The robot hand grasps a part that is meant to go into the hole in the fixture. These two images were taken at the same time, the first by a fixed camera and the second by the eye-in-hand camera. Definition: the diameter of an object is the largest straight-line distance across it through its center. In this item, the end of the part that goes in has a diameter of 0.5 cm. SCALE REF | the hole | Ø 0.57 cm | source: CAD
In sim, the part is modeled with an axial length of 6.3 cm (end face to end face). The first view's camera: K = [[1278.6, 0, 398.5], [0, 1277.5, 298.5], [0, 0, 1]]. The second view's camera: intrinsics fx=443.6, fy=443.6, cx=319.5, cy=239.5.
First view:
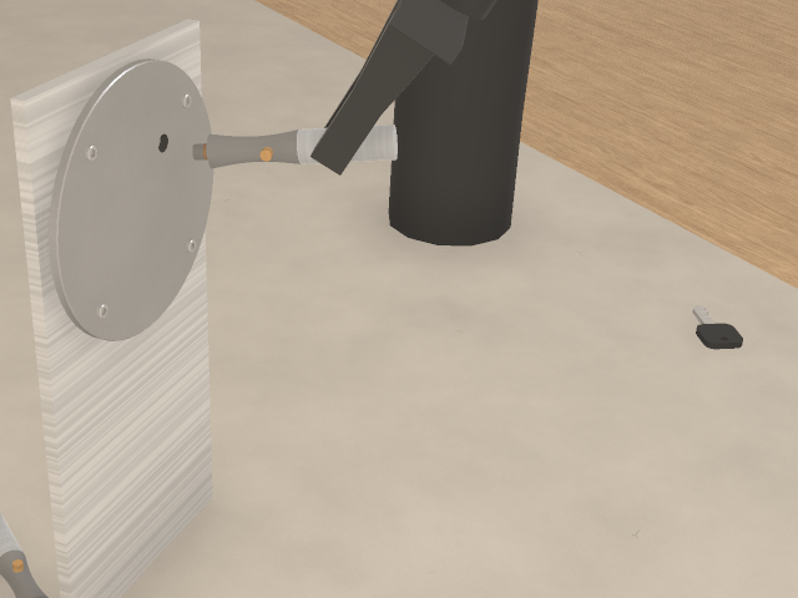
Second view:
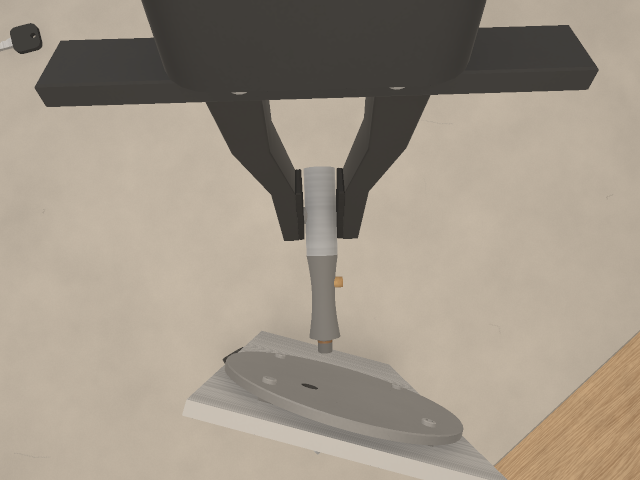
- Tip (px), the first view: x=194, y=152
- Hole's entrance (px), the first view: x=163, y=143
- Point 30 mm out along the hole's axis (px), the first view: x=247, y=160
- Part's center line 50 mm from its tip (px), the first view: x=352, y=144
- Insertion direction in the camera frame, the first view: [-0.92, -0.21, 0.32]
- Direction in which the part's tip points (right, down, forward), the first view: [-0.99, 0.03, 0.12]
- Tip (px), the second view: x=325, y=351
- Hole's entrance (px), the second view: x=309, y=386
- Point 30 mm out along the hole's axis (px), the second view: x=331, y=301
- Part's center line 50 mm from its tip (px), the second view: x=320, y=207
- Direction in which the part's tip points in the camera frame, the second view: [0.03, 1.00, 0.03]
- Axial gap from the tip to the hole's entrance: 12.7 mm
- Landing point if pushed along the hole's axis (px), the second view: x=316, y=388
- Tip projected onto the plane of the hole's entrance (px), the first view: x=159, y=145
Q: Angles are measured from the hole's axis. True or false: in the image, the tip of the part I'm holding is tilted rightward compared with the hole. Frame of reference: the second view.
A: True
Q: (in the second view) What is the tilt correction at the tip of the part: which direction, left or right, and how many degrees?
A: Left, 16°
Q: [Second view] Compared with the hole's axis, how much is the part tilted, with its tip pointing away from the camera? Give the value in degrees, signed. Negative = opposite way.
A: 9
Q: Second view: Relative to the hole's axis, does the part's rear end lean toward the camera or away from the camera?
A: Toward
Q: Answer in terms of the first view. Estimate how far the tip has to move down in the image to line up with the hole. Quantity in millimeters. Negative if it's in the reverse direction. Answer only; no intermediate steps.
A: -0.8
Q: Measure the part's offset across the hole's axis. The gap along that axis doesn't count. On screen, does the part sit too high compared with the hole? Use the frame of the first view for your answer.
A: No
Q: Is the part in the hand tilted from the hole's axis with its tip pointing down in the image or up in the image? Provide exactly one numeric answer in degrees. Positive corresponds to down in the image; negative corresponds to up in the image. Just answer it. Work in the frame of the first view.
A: 14
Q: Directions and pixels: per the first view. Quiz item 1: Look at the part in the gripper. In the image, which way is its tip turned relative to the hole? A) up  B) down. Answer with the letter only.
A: B
